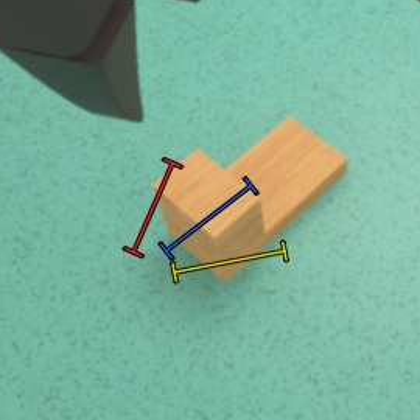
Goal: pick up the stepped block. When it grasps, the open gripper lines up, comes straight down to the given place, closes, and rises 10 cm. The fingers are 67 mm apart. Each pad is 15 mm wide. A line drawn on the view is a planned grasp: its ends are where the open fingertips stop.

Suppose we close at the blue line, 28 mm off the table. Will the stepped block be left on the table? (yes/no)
no
